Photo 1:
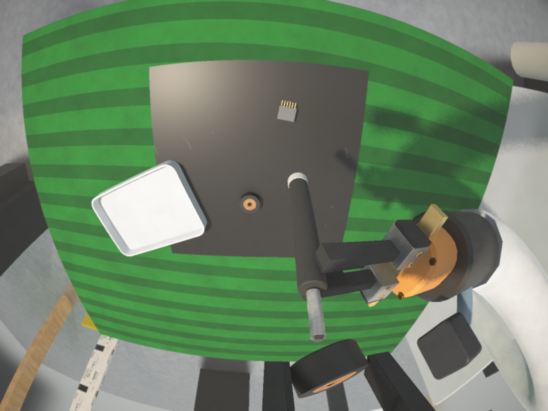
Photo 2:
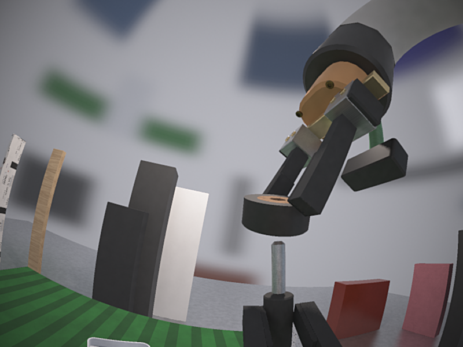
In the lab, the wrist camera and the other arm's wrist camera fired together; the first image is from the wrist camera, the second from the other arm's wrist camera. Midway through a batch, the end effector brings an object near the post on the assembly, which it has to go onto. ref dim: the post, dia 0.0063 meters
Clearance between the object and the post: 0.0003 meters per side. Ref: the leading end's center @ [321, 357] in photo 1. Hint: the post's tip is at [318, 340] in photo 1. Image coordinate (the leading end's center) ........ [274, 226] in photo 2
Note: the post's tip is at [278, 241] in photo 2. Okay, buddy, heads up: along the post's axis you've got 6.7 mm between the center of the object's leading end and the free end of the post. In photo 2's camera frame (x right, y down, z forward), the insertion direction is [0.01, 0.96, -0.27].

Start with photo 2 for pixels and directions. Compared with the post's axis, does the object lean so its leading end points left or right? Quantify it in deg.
left, 9 deg
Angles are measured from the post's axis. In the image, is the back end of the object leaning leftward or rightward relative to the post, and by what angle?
Rightward, 9°
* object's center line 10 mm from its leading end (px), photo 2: [277, 204]
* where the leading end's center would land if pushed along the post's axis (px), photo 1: [320, 342]
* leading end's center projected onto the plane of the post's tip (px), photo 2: [275, 241]
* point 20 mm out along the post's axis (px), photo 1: [323, 387]
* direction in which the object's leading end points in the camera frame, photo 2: [-0.08, 1.00, 0.04]
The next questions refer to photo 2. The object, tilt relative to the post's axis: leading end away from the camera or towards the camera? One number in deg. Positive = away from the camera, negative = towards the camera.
17
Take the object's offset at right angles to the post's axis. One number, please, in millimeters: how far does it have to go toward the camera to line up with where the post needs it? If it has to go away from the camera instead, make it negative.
-2 mm
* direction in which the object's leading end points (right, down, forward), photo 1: [-0.33, -0.58, 0.75]
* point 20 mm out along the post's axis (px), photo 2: [276, 197]
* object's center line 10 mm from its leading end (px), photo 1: [332, 378]
